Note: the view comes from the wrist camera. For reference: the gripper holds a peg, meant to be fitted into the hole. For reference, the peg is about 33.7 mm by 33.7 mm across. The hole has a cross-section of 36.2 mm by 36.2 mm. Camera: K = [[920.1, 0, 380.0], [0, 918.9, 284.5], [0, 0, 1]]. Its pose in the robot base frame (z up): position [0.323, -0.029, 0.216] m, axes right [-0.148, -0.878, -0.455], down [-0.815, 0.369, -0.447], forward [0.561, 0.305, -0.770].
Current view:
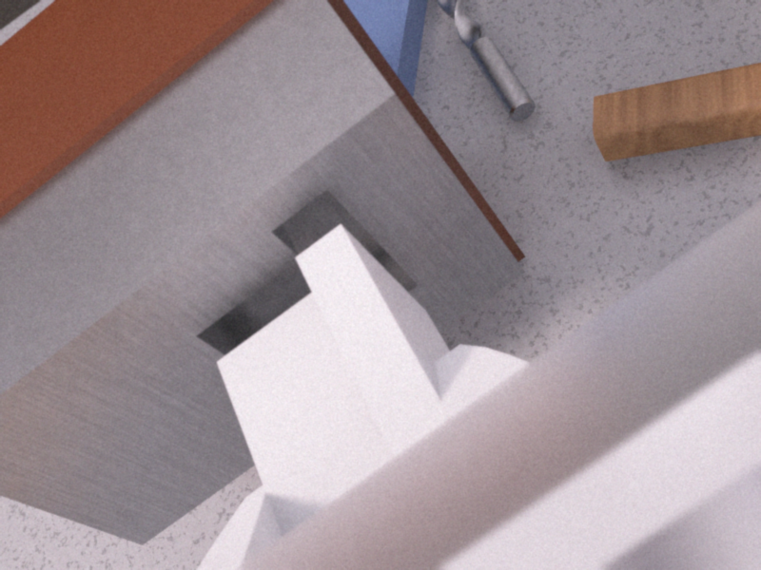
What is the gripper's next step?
It's lined up and straight, so slide it straight in.

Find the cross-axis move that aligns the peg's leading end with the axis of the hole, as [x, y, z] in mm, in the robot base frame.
[0.0, 0.0, 0.4]

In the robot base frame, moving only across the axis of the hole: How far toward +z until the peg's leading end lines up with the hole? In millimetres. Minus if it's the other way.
0.4

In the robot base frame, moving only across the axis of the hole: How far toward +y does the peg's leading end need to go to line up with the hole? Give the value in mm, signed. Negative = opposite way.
0.0
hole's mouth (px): [298, 298]
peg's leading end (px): [312, 324]
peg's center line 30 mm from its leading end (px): [375, 455]
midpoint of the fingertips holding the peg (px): [381, 457]
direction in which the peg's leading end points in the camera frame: [-0.39, -0.68, 0.62]
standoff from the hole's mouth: 6.7 mm
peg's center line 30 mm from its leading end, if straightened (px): [376, 455]
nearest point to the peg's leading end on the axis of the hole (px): [311, 324]
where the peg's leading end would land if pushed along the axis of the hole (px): [300, 299]
